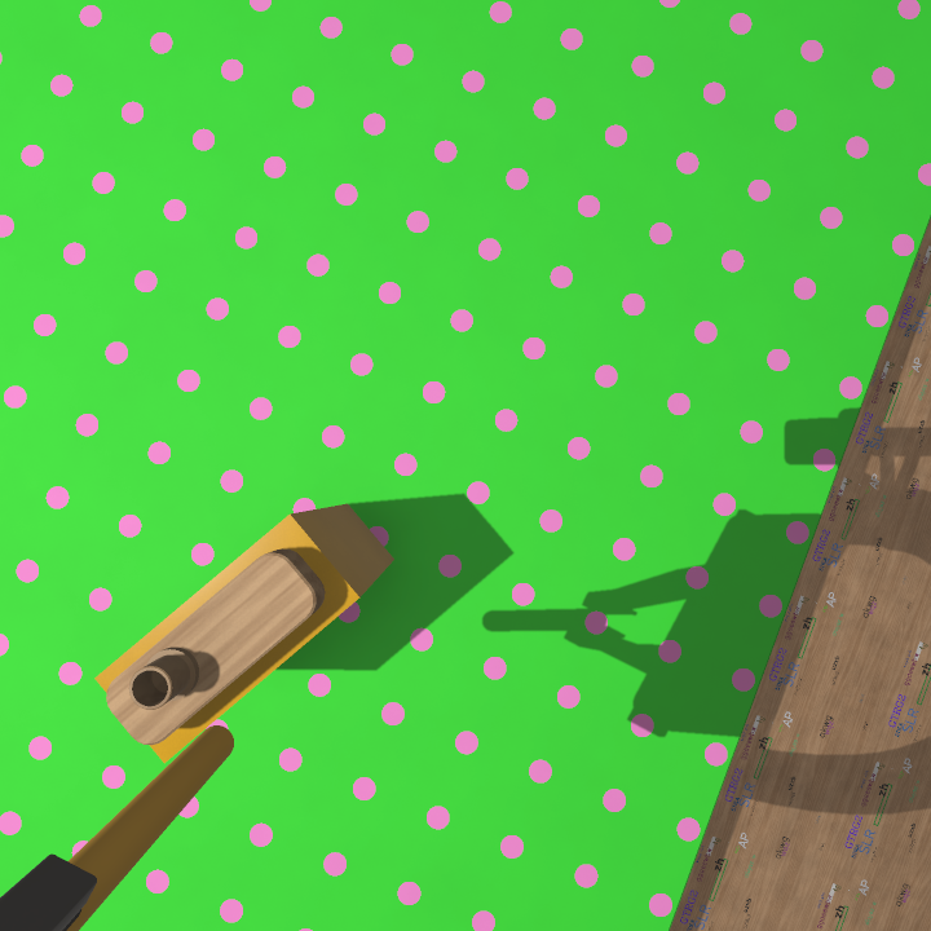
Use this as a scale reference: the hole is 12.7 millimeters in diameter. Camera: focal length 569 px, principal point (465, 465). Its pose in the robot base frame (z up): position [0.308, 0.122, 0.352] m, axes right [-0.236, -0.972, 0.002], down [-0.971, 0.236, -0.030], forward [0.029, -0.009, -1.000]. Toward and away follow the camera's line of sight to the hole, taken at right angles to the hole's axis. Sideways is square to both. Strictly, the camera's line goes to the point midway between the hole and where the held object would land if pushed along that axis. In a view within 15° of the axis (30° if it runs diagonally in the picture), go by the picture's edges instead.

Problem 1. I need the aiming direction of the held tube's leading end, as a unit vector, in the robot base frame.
[0.00, 0.00, -1.00]
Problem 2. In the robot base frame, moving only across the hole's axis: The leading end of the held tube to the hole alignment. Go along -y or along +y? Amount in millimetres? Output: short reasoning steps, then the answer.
Move down in the image ≈ -29.0 mm, along [-0.90, -0.44, 0.00]
Move farther from the camera ≈ 12.8 mm, along [-0.44, 0.90, 0.00]
y: -29.0 × -0.44 + 12.8 × 0.9 = 24.3 mm
Answer: 24.3 mm +y
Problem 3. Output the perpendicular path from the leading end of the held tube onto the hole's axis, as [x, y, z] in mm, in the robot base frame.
[20.5, 24.2, 0.0]
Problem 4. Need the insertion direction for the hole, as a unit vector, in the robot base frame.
[0.00, 0.00, -1.00]
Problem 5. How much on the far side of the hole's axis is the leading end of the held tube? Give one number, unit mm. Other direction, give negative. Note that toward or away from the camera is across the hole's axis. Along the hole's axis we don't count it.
-12.8
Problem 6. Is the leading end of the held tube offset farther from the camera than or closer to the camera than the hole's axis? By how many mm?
12.8 mm closer
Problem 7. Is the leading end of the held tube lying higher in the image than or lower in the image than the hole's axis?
Lower
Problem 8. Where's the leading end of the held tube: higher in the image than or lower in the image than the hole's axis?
Lower
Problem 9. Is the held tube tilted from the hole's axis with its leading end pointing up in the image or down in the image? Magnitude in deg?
0°
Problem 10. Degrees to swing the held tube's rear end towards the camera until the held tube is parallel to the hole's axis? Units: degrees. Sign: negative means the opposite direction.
0
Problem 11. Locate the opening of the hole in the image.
(150, 688)
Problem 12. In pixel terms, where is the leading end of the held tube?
(216, 743)
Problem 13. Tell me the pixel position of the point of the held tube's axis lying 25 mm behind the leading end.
(179, 782)
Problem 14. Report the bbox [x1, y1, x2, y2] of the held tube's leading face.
[199, 725, 234, 760]
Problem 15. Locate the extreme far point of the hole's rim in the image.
(136, 699)
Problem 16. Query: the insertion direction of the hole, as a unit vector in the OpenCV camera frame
[0.00, 0.03, 1.00]
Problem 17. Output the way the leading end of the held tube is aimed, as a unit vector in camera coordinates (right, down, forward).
[0.00, 0.03, 1.00]
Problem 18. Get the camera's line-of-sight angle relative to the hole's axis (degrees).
33
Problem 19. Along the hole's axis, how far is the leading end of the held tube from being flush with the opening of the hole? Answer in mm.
10.7 mm
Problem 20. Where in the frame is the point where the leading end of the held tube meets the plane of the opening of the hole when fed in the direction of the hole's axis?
(229, 729)
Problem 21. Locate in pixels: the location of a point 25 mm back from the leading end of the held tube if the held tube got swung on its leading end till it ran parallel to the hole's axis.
(179, 782)
